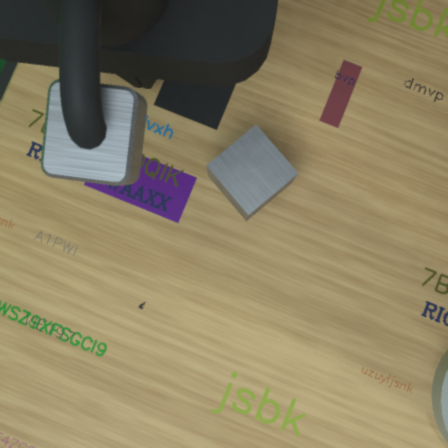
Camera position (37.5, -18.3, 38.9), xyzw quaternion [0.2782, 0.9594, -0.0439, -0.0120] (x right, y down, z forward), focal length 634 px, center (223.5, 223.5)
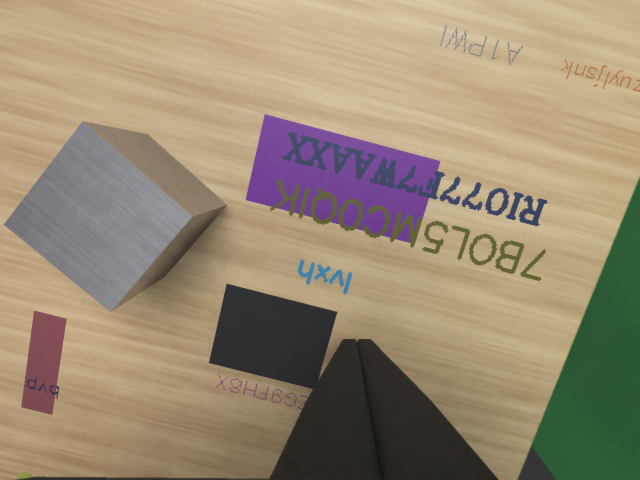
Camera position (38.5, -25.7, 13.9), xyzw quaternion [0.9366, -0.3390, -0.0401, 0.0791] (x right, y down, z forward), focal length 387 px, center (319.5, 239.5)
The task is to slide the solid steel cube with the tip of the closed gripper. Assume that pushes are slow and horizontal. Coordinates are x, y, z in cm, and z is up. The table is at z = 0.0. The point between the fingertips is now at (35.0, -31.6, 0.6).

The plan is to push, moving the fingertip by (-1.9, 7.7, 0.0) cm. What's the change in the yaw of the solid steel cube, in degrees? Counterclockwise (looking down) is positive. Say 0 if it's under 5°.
0

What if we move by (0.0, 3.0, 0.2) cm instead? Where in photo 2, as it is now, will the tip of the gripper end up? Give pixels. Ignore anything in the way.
(303, 296)

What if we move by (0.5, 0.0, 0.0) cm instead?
(366, 348)

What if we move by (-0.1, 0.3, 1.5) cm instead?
(351, 372)
